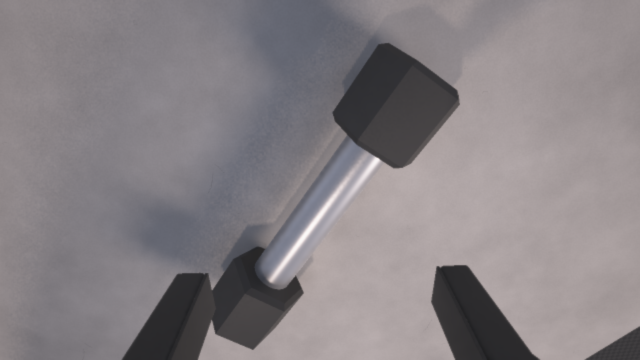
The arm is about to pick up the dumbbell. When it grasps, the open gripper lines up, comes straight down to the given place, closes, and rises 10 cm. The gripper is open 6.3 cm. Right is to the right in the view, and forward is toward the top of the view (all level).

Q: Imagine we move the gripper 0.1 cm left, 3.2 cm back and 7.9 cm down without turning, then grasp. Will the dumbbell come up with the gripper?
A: No

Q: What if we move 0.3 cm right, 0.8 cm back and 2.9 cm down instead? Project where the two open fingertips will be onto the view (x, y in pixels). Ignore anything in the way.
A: (246, 250) and (414, 245)

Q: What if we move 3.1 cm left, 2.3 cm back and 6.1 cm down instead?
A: (189, 235) and (320, 231)

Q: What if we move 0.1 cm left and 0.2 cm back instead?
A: (209, 295) and (429, 288)

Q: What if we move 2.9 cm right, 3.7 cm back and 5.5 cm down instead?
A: (316, 266) and (447, 263)

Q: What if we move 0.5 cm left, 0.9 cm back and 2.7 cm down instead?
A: (220, 256) and (392, 251)

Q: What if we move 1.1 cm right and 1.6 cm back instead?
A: (254, 331) and (460, 325)
